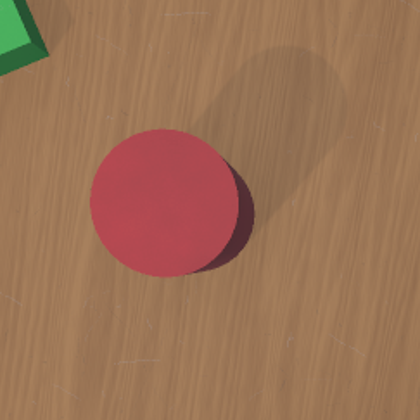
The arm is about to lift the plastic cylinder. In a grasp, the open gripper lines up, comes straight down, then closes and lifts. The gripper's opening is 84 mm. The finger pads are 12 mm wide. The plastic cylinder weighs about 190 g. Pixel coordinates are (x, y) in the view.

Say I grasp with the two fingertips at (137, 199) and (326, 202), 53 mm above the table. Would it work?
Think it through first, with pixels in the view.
Way in: a finger hits the plastic cylinder at (126, 210).
Answer: No.
